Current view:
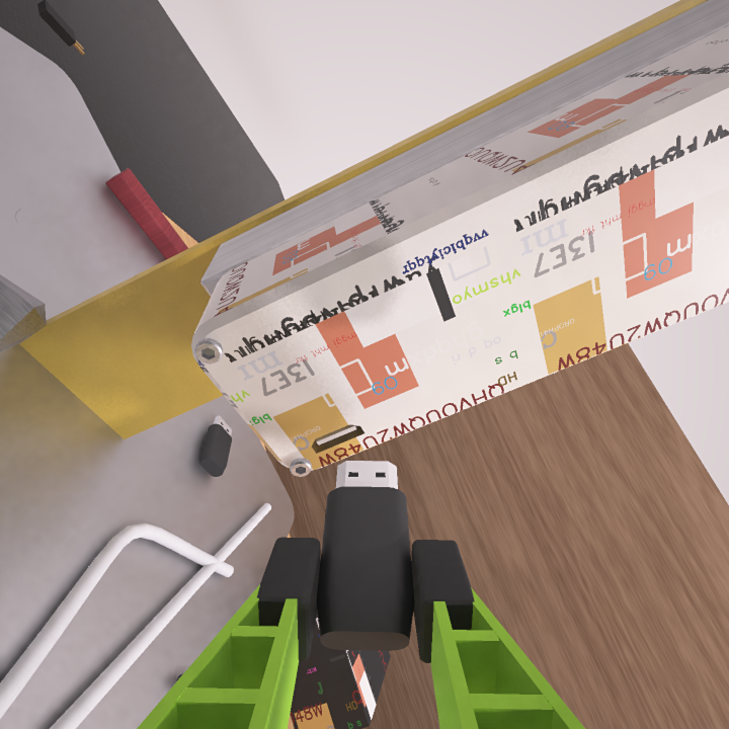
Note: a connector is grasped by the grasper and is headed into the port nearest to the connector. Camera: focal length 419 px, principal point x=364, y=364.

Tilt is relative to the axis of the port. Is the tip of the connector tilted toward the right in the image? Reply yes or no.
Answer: yes
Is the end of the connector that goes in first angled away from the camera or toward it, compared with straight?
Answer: toward
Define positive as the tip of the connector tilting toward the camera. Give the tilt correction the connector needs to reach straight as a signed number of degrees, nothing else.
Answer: -3
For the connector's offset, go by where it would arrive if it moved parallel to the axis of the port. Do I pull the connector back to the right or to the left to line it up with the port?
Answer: left
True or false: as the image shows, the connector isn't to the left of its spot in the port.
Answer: True
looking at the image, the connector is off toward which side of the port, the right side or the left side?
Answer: the right side
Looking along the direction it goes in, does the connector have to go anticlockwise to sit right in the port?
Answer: Yes
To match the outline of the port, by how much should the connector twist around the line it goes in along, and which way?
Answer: Anticlockwise, 24°.
